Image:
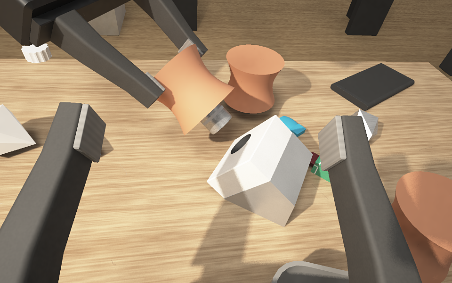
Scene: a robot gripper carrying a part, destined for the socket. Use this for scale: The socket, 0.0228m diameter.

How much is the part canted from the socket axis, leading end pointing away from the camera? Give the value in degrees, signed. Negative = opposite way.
-3
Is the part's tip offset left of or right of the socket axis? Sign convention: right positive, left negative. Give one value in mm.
-0.3
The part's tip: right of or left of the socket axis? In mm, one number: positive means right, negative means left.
-0.3
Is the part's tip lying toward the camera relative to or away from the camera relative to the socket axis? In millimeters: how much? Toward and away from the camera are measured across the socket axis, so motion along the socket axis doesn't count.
Can't tell exactly from this view: somewhere between 0.0 mm and 15.0 mm away. A closer look or another angle would help.
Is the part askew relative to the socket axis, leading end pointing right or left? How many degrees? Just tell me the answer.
Left, 1°
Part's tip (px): x=222, y=125
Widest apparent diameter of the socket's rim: 28 px
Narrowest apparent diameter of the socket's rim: 7 px
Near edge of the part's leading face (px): x=223, y=126
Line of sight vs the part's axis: 84°
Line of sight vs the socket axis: 76°
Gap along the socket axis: 20.7 mm
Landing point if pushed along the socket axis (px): x=239, y=143
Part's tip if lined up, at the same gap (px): x=223, y=125
